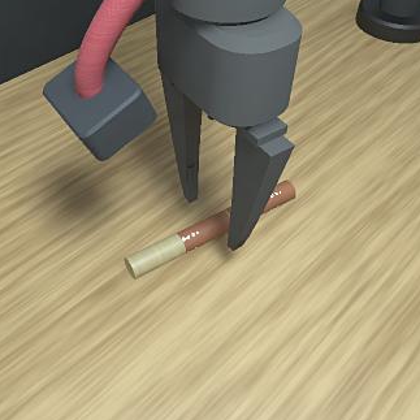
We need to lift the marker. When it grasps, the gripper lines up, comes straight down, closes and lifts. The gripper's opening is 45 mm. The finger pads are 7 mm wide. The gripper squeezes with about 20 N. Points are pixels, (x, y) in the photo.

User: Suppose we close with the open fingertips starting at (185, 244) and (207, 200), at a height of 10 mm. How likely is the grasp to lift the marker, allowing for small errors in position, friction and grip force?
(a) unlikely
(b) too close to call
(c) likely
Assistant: a
